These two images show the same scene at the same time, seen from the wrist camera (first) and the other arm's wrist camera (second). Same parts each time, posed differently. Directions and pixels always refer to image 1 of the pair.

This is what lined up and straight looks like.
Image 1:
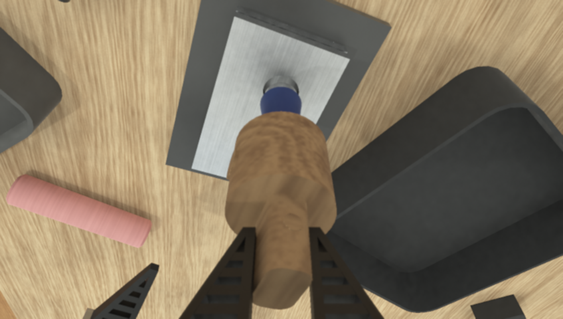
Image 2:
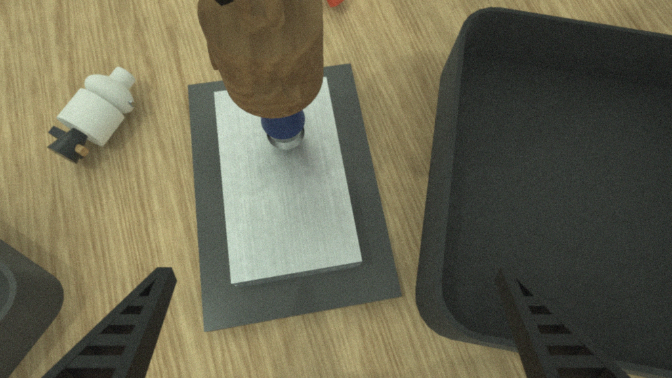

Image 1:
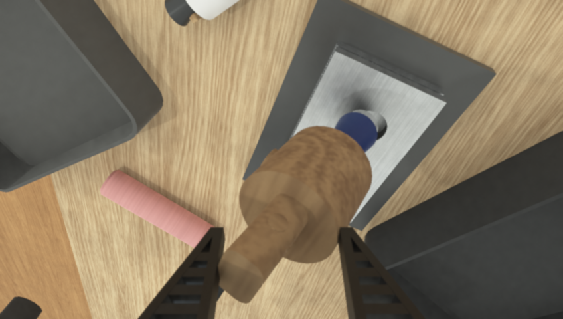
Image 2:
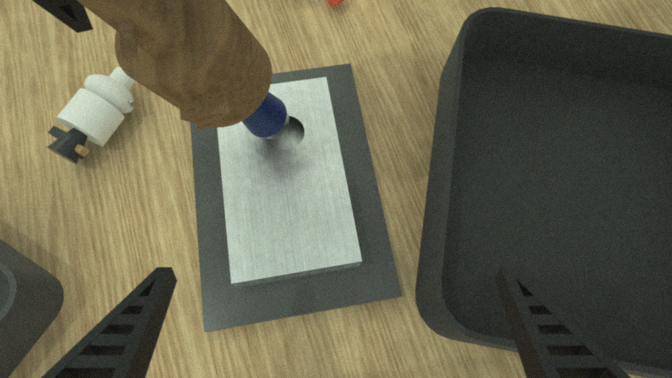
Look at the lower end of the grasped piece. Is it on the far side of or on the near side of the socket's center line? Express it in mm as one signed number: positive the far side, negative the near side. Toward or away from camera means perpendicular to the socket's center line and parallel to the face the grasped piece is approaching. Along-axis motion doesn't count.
-4.6
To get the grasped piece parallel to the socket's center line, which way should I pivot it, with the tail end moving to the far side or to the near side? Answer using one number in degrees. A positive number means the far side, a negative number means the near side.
5.7
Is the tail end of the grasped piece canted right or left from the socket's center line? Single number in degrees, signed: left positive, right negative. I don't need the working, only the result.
17.2
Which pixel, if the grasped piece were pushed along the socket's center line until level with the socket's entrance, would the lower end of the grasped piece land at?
(362, 118)
